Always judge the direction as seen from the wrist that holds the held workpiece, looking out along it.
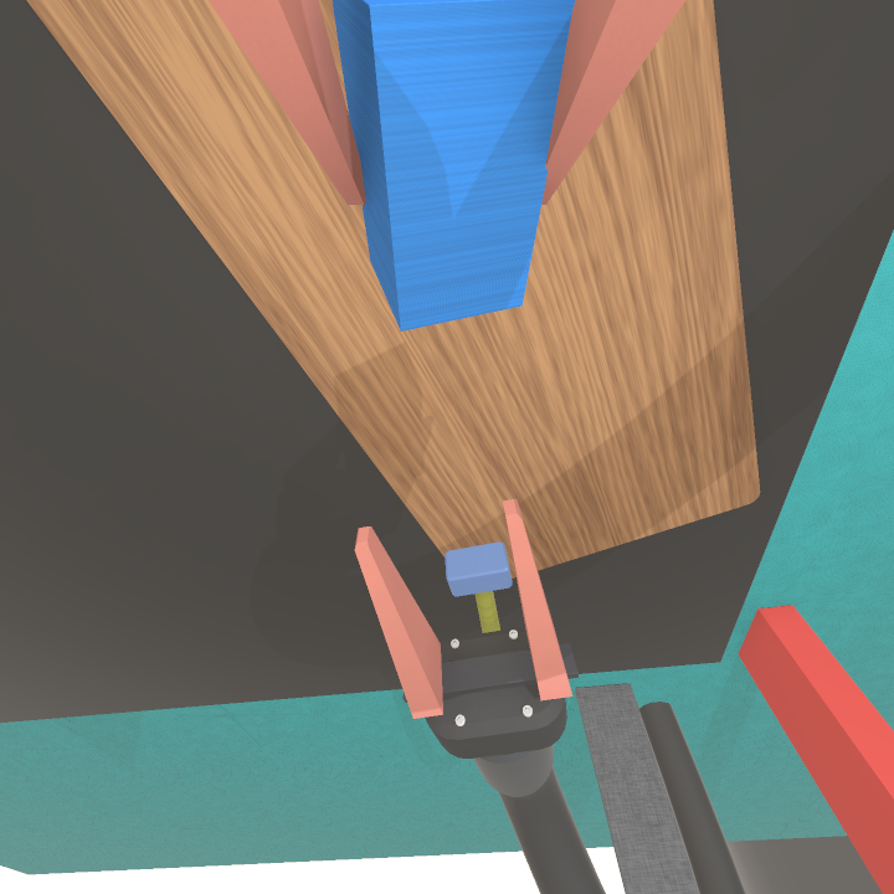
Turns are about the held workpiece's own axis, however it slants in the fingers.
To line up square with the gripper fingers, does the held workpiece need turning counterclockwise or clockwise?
clockwise
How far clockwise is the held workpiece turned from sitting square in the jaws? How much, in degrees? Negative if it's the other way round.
-19
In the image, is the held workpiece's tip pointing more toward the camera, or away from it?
away
